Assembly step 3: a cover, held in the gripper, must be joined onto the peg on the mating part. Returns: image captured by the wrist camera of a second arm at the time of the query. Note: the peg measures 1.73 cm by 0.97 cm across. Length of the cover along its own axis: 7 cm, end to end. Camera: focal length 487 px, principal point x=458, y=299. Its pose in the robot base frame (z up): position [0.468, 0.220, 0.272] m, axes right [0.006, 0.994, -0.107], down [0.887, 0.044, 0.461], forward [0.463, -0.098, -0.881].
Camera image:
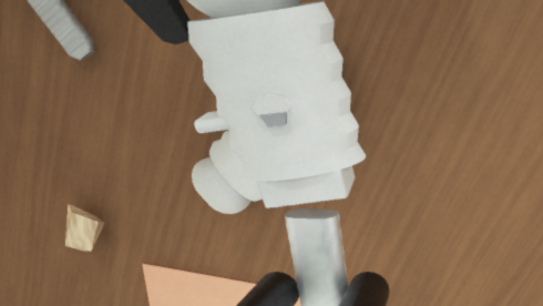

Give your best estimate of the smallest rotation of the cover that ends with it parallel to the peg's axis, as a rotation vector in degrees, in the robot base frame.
[0, -7, -6]
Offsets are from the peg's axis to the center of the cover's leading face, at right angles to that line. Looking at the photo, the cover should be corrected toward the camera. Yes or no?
Yes
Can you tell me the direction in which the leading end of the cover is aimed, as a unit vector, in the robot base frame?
[0.99, 0.10, -0.14]
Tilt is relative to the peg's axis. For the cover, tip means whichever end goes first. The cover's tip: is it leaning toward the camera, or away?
away
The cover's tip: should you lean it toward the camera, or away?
toward
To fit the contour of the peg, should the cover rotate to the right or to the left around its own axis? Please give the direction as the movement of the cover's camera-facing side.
Left
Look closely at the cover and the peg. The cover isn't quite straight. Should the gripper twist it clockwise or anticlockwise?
clockwise
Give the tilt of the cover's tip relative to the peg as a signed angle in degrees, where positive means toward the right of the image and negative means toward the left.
+8°
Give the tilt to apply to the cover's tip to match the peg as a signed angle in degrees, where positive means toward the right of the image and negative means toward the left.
-8°
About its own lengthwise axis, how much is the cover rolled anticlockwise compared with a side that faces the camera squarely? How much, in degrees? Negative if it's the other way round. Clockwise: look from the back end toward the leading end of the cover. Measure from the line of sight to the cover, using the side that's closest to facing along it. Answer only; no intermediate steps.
-18
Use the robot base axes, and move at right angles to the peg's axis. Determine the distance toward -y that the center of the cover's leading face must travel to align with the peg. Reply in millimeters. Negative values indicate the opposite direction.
0.3
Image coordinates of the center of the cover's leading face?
x=312, y=192
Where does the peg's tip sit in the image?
x=311, y=213
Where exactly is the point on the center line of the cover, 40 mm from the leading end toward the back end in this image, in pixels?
x=268, y=52
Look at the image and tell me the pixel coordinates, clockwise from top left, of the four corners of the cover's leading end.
x=280, y=186, x=355, y=176, x=347, y=198, x=264, y=209
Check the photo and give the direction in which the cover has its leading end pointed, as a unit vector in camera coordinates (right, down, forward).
[0.12, 0.81, 0.57]
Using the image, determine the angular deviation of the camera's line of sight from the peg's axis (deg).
73°
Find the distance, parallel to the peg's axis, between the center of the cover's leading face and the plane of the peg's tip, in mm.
6.3 mm
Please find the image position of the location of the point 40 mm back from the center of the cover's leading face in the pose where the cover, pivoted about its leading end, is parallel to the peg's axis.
x=290, y=49
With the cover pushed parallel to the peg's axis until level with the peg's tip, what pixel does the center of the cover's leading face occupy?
x=315, y=211
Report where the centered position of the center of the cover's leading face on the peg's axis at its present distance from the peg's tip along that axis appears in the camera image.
x=308, y=194
